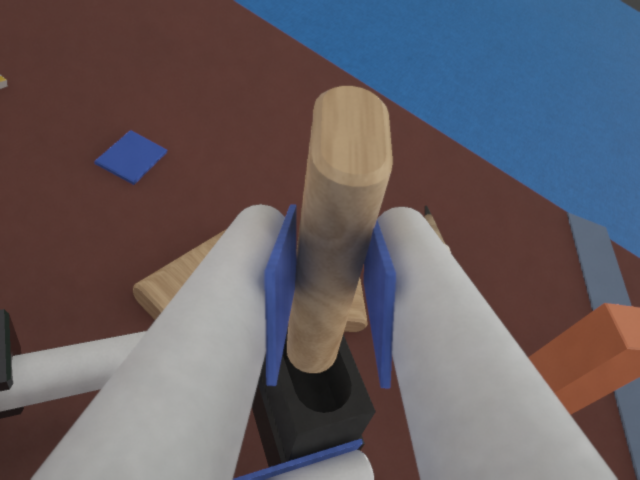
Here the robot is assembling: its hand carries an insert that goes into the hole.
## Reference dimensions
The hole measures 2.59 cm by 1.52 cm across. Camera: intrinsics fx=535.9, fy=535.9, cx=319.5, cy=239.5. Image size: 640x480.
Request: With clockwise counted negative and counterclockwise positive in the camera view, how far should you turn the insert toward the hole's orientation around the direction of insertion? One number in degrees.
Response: +21.3°
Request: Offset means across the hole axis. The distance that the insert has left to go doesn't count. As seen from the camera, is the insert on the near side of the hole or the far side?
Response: far
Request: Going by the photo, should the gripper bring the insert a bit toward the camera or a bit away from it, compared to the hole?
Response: A bit toward the camera, 1 mm.
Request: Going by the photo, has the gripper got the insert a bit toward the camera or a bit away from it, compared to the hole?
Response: A bit away from the camera, 1 mm.
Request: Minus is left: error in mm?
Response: -3 mm
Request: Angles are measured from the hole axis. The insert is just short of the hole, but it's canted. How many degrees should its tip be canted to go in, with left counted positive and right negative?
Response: +2.1°
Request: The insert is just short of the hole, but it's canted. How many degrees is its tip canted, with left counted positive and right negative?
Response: -2.1°
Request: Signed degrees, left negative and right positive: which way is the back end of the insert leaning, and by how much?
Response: -2.1°
